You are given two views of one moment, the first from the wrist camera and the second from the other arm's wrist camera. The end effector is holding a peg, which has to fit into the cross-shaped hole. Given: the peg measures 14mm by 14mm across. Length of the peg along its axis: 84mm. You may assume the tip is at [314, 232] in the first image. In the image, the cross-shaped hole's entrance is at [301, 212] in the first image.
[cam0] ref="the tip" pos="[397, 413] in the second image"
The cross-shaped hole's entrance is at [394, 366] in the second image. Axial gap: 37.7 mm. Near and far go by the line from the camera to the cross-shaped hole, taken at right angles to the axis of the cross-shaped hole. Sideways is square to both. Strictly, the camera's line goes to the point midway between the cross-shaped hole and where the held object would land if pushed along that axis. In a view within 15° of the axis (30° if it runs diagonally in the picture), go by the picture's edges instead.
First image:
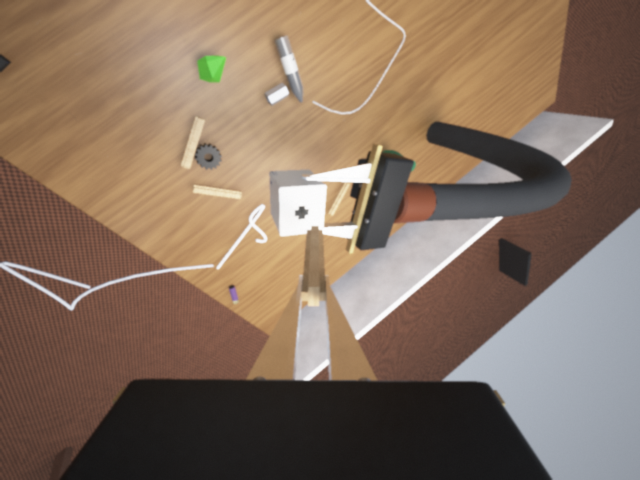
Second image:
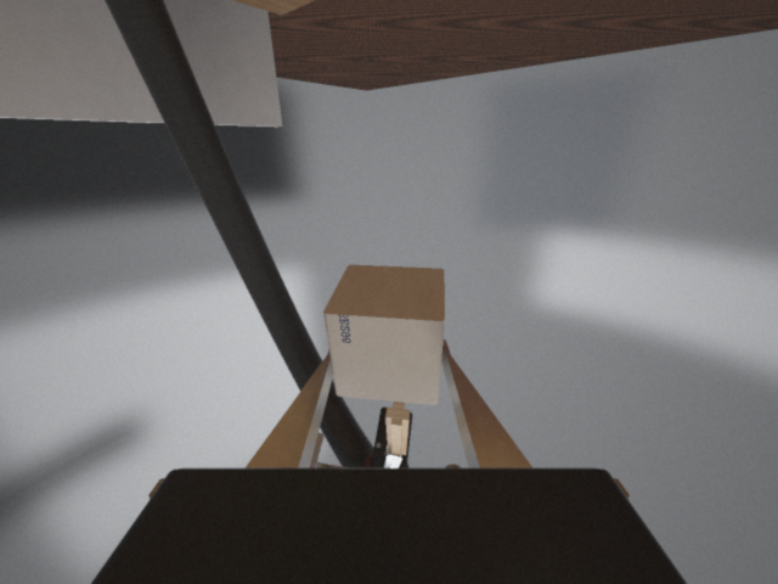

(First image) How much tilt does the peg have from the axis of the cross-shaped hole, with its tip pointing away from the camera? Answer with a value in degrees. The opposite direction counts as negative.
13
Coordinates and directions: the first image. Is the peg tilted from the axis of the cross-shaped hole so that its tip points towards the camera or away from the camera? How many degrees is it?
13 degrees away
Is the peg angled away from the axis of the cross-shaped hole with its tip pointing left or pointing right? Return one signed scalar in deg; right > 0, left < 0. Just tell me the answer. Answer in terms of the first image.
15
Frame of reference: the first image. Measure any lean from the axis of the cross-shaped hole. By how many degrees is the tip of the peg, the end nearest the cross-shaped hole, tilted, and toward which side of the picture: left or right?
15° to the right
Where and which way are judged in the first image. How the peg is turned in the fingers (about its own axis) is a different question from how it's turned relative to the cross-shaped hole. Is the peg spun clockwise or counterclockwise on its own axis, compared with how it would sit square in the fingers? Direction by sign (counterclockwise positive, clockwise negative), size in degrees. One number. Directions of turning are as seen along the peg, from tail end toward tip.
0
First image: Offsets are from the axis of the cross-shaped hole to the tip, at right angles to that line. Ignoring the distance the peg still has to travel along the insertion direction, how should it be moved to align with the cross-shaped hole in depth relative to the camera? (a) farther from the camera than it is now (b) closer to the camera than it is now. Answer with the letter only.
b
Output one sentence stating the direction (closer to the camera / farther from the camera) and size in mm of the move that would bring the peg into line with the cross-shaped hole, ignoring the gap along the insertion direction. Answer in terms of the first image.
Move it 2.0 mm closer to the camera.
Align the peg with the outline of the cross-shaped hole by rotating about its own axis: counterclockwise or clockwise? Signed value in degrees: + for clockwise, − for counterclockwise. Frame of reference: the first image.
2
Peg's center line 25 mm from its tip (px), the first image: [314, 247]
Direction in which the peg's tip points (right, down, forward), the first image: [-0.01, -0.47, 0.88]
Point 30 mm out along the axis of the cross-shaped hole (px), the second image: [395, 403]
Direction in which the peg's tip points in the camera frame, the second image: [-0.02, -0.63, -0.78]
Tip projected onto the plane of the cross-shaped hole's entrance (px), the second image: [397, 368]
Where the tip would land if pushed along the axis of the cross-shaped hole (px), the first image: [302, 214]
